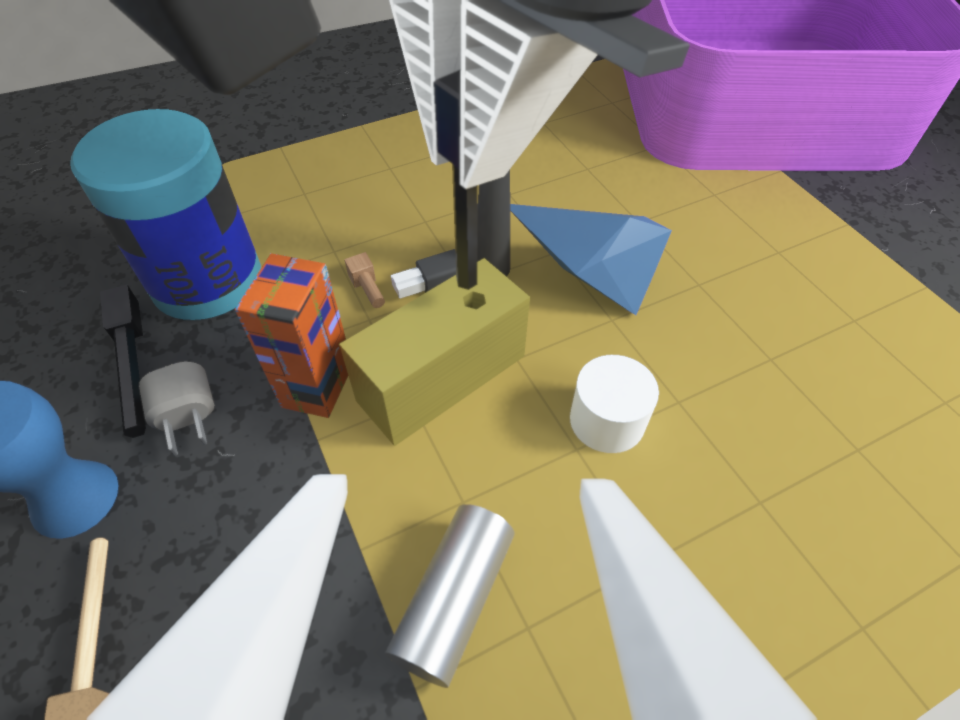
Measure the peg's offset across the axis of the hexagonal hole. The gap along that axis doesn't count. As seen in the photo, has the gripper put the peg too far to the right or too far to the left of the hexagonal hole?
It has put it too far to the left.

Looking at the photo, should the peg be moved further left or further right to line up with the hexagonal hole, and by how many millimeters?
Further right, 3.2 mm

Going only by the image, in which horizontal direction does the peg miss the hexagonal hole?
Leftward

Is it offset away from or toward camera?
Toward

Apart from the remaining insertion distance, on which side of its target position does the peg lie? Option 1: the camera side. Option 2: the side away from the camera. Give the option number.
1
